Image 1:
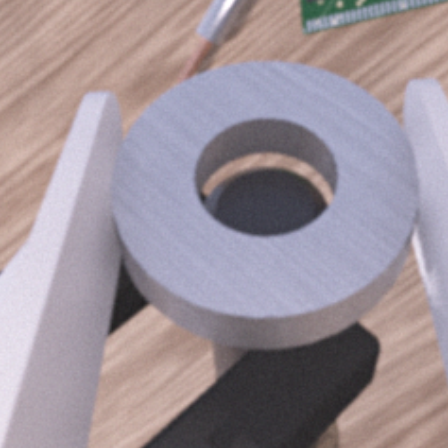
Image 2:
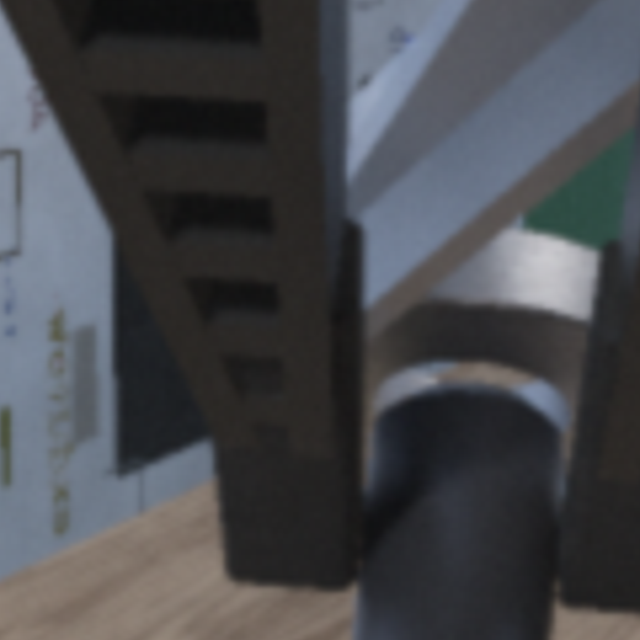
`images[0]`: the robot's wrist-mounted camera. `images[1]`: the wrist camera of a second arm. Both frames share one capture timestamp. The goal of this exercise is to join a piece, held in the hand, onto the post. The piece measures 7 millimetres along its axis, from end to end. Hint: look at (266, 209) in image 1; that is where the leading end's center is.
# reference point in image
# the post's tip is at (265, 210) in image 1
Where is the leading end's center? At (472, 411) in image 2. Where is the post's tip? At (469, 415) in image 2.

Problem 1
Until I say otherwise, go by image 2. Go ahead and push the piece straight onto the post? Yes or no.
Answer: Yes. It's lined up and straight, so guide it straight on.
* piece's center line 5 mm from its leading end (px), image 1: (266, 182)
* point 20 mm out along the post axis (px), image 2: (485, 205)
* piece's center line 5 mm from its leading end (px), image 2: (476, 357)
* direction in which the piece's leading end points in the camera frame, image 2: [-0.08, 0.88, -0.47]
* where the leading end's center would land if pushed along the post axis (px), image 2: (471, 415)
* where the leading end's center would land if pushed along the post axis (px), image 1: (266, 211)
